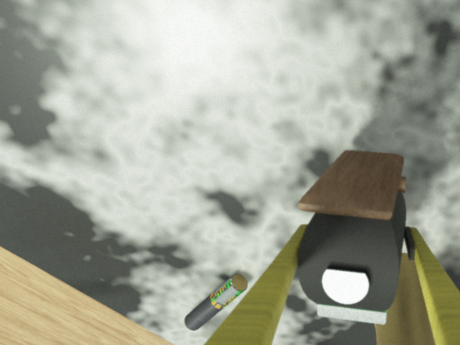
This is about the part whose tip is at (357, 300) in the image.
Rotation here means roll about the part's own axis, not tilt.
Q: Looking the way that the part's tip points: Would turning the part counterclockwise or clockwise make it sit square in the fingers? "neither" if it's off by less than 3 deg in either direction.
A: Counterclockwise
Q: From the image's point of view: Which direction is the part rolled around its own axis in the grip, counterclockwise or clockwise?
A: Clockwise
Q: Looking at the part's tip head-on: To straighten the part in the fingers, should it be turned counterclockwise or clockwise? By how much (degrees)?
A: 9.1 deg clockwise
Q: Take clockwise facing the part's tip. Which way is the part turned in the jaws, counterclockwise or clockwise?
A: Counterclockwise
